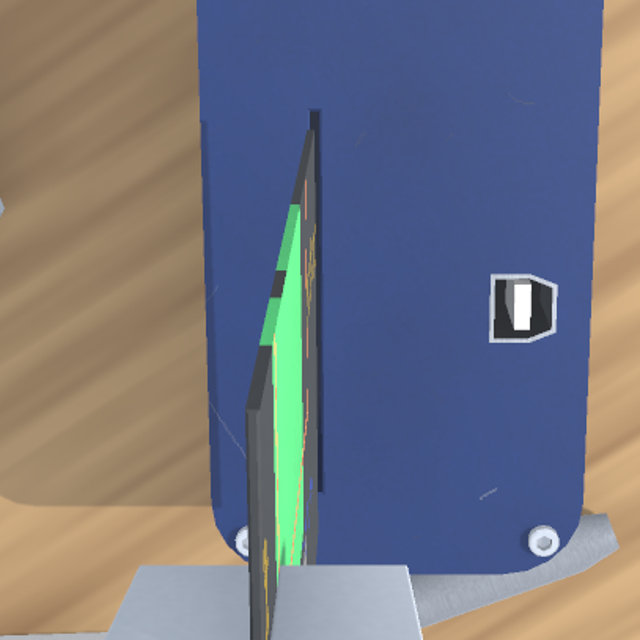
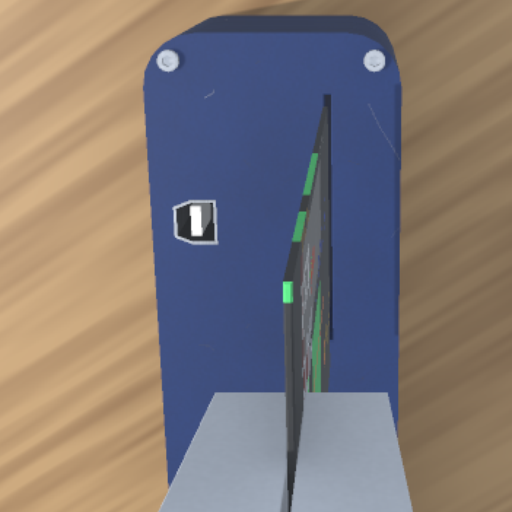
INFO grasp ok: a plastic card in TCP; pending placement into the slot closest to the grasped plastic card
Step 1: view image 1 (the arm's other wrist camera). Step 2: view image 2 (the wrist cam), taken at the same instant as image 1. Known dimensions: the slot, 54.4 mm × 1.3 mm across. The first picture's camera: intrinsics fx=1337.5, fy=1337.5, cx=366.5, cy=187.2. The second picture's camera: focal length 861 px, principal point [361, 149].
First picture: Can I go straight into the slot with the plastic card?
Yes. It's lined up and straight, so guide it straight in.
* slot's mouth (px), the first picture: [316, 308]
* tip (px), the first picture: [312, 337]
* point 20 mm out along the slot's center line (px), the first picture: [310, 361]
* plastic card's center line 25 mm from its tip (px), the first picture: [303, 417]
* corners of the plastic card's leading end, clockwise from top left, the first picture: [307, 140], [314, 140], [318, 521], [311, 521]
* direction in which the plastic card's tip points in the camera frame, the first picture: [0.00, -0.24, 0.97]
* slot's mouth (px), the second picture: [328, 222]
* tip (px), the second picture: [326, 240]
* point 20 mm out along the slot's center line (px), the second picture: [324, 257]
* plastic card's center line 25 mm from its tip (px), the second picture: [320, 291]
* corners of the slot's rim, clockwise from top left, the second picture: [324, 100], [330, 100], [332, 336], [327, 336]
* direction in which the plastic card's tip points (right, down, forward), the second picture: [0.00, -0.24, 0.97]
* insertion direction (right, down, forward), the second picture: [0.00, -0.25, 0.97]
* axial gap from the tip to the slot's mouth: 11 mm
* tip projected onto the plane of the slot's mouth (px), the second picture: [328, 222]
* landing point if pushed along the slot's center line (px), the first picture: [316, 309]
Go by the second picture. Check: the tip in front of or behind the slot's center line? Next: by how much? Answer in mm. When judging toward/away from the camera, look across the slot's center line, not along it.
0 mm
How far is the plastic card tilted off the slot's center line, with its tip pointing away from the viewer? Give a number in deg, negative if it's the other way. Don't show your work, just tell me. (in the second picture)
0
